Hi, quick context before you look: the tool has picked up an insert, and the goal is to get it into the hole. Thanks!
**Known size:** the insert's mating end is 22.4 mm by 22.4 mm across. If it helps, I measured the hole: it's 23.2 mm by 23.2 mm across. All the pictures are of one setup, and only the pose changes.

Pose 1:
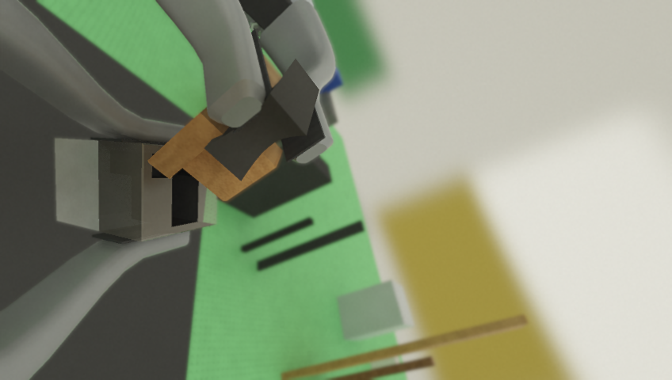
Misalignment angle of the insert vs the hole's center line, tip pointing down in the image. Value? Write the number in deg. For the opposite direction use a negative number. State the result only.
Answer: +33

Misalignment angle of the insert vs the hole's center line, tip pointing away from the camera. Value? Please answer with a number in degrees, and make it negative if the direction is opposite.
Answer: +7

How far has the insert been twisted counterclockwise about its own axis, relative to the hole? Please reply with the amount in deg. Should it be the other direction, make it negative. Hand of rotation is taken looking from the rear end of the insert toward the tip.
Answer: +38

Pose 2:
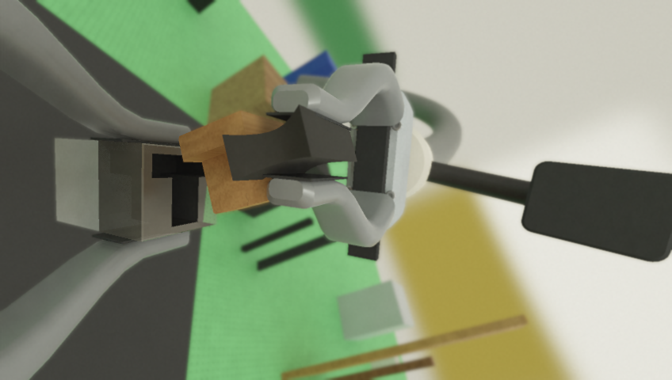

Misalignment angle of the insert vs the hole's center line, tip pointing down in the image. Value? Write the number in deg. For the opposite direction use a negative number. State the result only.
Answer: +19

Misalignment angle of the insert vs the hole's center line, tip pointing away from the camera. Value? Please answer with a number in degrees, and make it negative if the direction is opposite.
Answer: +2

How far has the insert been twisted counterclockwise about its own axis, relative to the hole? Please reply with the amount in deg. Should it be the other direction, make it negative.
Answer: 0

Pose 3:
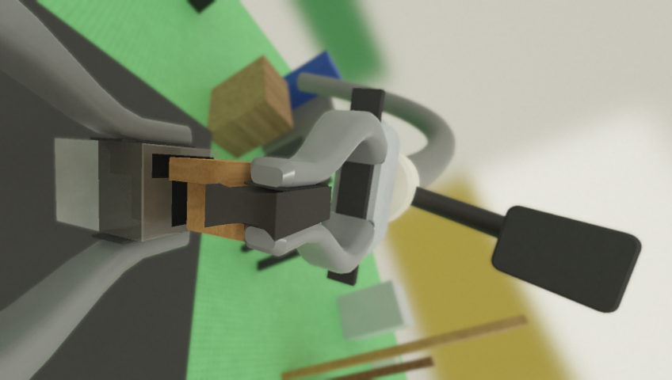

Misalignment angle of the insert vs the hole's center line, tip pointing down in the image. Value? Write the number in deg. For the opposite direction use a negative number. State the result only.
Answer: 0

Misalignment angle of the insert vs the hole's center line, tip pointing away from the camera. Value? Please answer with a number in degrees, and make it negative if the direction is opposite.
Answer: 0

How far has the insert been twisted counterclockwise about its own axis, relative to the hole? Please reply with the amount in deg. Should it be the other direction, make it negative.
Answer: 0

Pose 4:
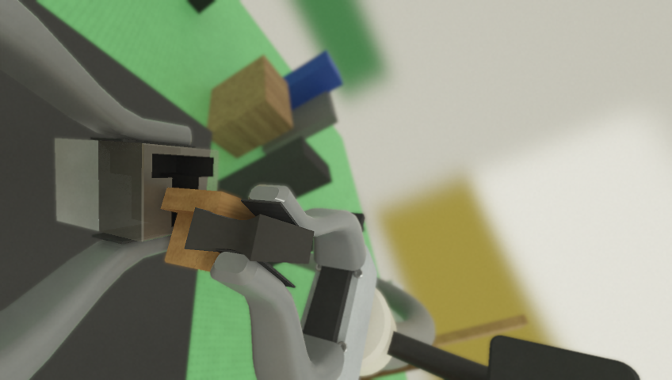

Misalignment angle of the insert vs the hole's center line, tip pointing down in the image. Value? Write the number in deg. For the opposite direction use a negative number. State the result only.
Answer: +3

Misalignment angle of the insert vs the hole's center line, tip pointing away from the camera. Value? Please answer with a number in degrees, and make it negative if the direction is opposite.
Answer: +1

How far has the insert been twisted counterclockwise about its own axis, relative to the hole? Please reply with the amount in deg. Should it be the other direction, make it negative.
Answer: -19

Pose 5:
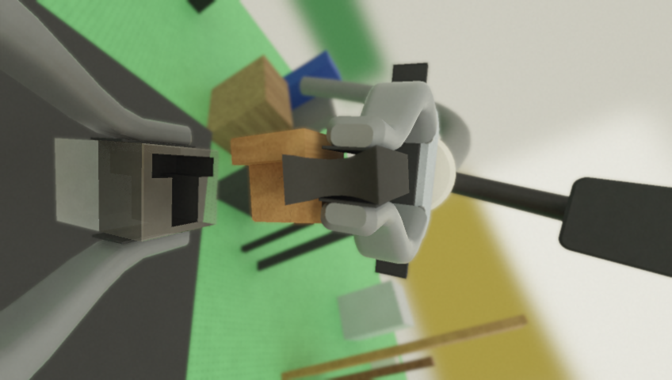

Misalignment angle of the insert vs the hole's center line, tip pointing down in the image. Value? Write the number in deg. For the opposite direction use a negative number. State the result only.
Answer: +7

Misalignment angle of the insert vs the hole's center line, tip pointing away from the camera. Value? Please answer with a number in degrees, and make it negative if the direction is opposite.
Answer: +4

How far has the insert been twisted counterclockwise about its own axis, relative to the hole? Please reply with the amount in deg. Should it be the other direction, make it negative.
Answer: 0
